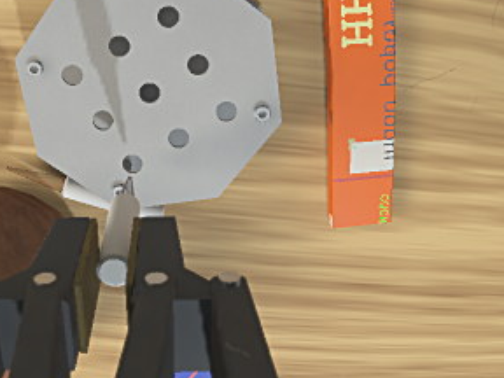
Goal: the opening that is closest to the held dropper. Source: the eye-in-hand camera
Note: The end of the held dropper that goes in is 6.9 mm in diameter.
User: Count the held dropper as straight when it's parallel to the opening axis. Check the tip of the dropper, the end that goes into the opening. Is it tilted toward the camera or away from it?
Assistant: Away from it

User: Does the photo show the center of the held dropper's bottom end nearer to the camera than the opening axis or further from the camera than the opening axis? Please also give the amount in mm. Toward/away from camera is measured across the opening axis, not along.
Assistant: 1.2 mm further

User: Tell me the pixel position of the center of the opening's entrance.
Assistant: (132, 164)

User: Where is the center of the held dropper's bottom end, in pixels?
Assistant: (130, 177)

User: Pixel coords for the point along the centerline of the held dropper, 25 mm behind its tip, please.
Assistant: (125, 206)

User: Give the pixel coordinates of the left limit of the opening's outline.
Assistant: (122, 162)

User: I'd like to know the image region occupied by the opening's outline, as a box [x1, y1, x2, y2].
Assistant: [122, 154, 142, 173]

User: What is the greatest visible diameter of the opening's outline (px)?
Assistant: 21

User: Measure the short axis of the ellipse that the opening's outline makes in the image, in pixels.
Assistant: 19

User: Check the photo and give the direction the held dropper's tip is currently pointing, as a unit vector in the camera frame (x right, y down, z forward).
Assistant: [0.02, -0.35, 0.94]

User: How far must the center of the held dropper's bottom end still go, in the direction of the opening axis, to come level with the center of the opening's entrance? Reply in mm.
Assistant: 9.0 mm

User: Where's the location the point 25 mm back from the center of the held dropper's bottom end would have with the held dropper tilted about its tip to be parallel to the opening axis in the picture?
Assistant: (124, 210)

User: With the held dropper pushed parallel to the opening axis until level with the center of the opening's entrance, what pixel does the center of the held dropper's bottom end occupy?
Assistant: (131, 167)
